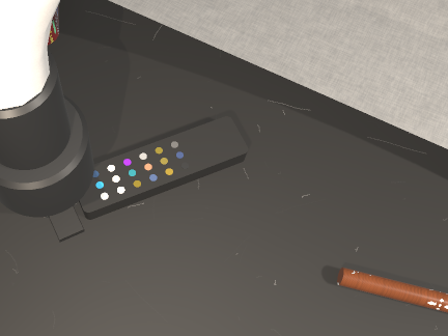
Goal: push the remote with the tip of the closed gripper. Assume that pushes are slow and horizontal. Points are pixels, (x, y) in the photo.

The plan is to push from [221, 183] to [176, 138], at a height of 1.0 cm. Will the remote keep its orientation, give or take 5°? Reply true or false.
false
